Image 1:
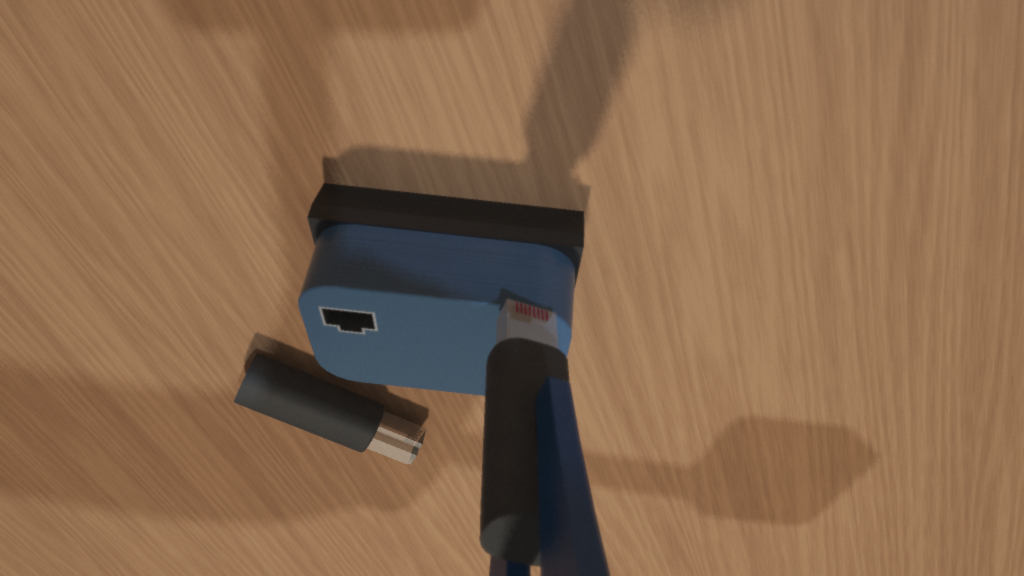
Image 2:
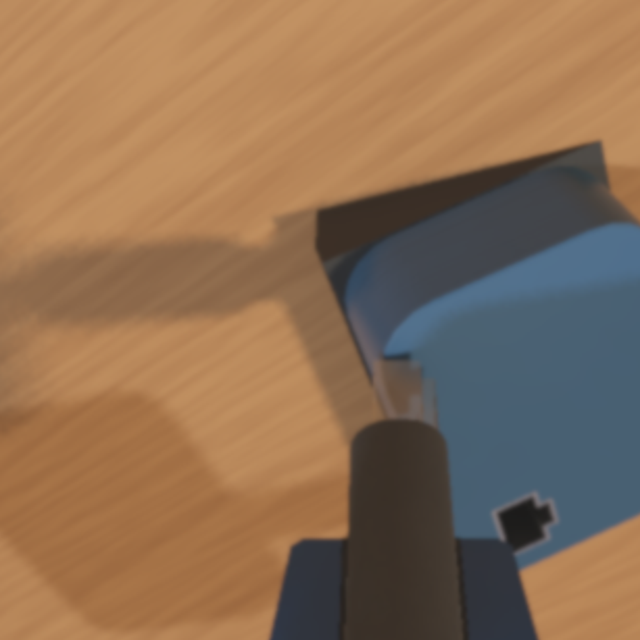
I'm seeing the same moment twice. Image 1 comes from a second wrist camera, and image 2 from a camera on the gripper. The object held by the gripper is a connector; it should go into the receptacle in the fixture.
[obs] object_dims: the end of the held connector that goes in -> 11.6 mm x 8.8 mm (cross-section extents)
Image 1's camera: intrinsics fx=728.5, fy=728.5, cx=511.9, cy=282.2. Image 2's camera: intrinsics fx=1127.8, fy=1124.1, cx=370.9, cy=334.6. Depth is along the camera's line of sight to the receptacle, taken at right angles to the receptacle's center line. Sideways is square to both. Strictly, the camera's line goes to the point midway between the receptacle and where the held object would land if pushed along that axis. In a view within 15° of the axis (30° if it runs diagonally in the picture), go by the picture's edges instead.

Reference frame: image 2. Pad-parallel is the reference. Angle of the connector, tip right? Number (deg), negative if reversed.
0
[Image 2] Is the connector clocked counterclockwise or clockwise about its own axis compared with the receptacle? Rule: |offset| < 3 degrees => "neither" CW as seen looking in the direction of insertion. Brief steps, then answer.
Across its tip, its midline runs from (365, 390) to (426, 390)
Matched to the receptacle, that would run from (367, 396) to (425, 383)
So it's rolled about 17° clockwise
Final answer: clockwise
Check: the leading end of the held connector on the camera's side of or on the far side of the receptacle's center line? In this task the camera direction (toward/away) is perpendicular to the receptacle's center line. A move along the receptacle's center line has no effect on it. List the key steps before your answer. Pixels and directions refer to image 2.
Image 2: tip at (396, 390), receptacle at (521, 525)
Image 1: tip at (526, 315), receptacle at (348, 318)
Let g be the gap along the axis, d the offset away from image 2's camera, and s the offset to the right in image 2
s ≈ -6.6 mm
In image 2 it looks -25.5 mm out along the axis: 0.79 g + 0.61 d + 0.01 s = -25.5
In image 1 it looks 37.4 mm across the axis (right is positive): -0.93 d + 0.37 s = 37.4
Solving: g = 0.9 mm, d = -42.8 mm
Final answer: camera's side
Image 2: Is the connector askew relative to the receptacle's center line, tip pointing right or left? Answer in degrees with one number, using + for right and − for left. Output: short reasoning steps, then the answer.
Tip at (396, 390)
30 mm back along its center line: (400, 546)
If it were straight, that would be at (474, 535)
The difference has a component of 69.1 px left
At about 8.05 px/mm, that's 69.1 / 8.05 = 8.6 mm
Its tail end leans asin(8.6 / 30) = 17° that way, so its tip points right
Final answer: 17
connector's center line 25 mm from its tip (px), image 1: (528, 397)
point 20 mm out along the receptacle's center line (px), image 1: (328, 394)
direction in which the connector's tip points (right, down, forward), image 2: [0.00, -0.61, 0.79]
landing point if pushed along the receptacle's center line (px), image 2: (393, 385)
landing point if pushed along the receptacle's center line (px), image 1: (526, 311)
